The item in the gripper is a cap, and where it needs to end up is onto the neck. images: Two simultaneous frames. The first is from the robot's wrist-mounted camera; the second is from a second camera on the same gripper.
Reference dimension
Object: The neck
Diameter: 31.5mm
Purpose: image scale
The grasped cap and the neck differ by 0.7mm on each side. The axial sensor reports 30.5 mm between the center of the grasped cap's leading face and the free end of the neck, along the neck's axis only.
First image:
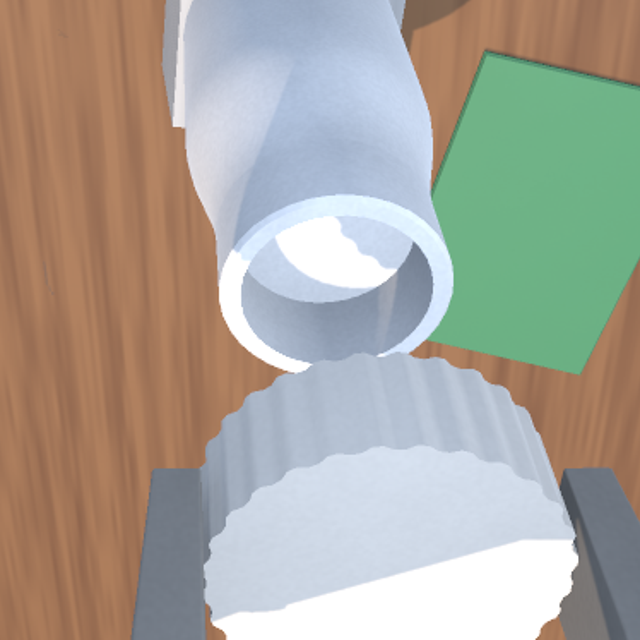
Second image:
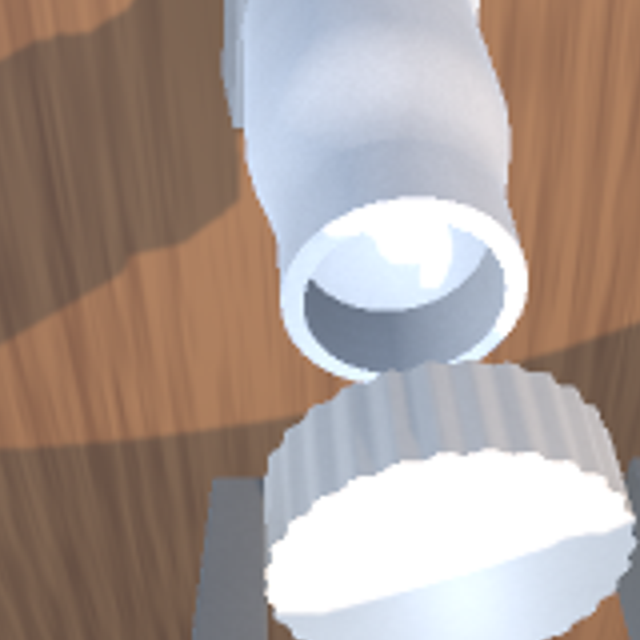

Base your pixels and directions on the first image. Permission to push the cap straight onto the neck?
Yes. It's lined up and straight, so slide it straight on.
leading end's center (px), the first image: [370, 481]
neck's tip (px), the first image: [336, 293]
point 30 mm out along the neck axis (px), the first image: [371, 477]
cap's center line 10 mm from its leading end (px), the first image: [385, 561]
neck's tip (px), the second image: [405, 300]
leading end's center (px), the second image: [438, 485]
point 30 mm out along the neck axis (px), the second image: [436, 481]
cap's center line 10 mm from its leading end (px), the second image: [450, 558]
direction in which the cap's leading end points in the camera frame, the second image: [-0.01, -0.47, 0.88]
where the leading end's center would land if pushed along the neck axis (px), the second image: [407, 301]
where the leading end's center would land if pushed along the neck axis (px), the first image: [335, 293]
